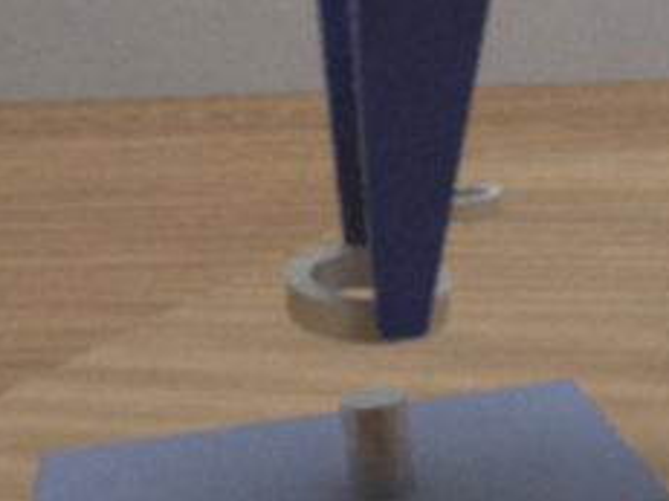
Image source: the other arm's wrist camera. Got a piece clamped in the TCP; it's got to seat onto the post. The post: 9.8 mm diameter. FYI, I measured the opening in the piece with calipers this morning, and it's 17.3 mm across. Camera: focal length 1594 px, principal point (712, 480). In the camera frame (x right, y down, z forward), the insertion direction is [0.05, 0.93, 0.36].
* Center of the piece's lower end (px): (368, 312)
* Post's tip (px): (372, 397)
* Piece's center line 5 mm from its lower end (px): (369, 281)
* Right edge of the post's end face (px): (405, 393)
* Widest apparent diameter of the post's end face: 67 px
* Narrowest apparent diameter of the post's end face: 19 px
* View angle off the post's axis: 73°
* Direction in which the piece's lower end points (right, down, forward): [-0.12, 0.87, 0.48]
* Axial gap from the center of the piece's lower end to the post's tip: 12.3 mm
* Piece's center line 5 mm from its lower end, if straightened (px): (364, 279)
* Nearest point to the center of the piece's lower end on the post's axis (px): (362, 318)
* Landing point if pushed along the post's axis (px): (378, 390)
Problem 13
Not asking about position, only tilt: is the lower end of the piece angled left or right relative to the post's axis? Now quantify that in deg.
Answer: Left, 8°
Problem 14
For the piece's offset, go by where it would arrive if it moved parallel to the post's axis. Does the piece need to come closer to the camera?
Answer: Yes.
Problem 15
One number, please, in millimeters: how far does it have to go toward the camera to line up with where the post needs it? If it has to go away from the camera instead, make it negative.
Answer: +3.2 mm
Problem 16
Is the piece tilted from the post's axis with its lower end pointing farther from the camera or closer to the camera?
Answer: Farther
